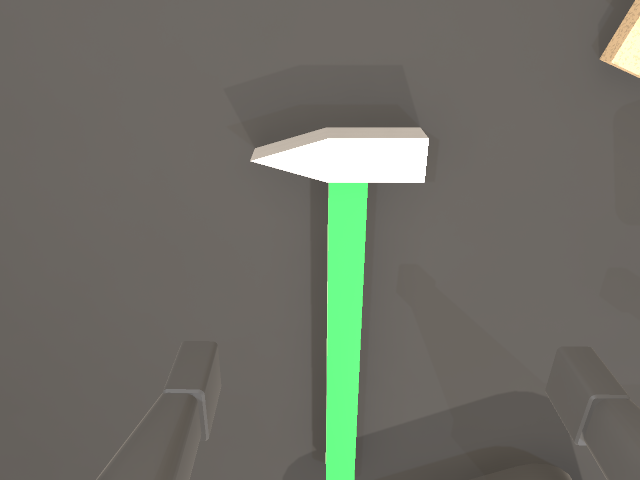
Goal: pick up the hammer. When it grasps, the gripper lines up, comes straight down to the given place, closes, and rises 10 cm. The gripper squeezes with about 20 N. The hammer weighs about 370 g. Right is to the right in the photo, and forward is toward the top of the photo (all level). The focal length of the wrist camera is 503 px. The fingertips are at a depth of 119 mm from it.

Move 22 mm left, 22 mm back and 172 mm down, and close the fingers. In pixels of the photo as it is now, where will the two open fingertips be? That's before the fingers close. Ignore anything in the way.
(235, 190) and (375, 193)

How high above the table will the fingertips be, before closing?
13 mm

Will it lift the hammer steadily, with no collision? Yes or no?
Yes
